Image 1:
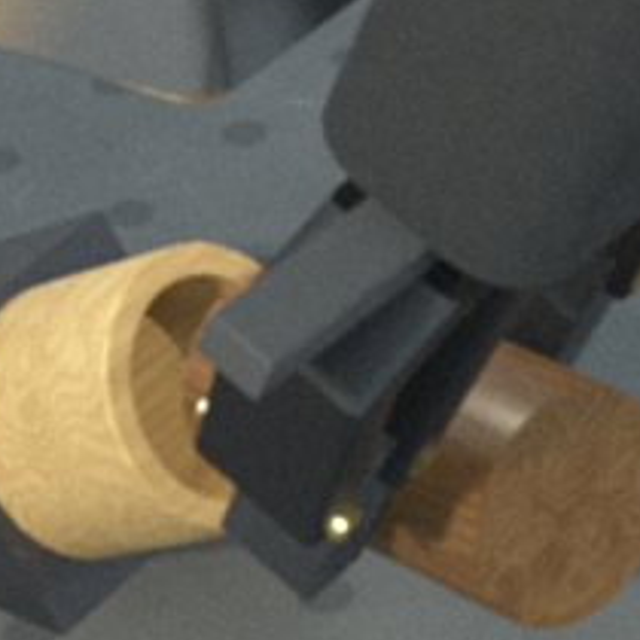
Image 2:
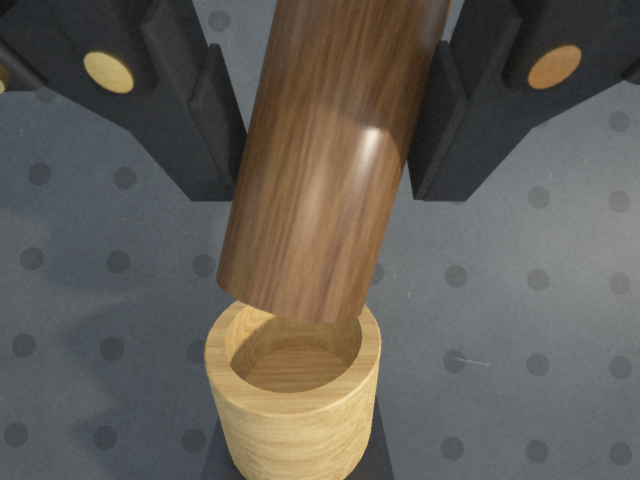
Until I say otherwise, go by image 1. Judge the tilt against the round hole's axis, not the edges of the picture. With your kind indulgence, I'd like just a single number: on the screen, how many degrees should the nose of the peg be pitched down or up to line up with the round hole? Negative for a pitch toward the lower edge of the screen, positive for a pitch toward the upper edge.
-24°

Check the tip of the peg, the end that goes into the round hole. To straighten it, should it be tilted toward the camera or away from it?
Toward the camera

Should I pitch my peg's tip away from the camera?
No.

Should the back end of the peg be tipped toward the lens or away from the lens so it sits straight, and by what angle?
Away from the lens, 9°
